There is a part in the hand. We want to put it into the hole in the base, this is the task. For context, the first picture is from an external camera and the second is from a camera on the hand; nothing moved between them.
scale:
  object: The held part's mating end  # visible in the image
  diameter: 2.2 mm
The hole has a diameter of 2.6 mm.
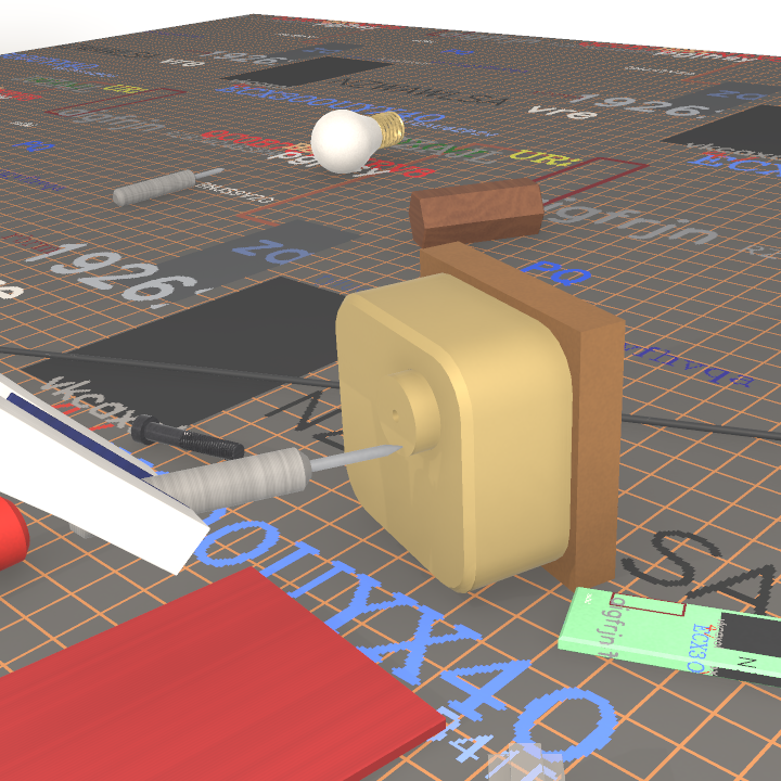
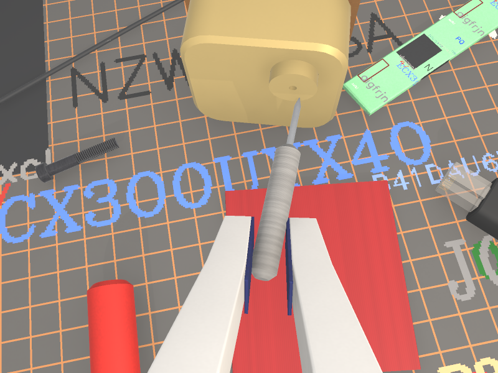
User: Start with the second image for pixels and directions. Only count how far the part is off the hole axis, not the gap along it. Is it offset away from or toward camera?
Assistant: Away
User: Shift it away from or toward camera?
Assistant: Toward
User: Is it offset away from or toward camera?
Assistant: Away
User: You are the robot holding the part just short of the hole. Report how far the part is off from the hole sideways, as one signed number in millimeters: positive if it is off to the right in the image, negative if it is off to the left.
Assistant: +2.5 mm
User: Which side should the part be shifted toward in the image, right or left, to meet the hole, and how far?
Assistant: Left, 2.5 mm
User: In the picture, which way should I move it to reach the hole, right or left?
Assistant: left
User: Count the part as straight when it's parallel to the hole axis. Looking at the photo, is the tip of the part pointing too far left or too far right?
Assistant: It's pointing too far right.
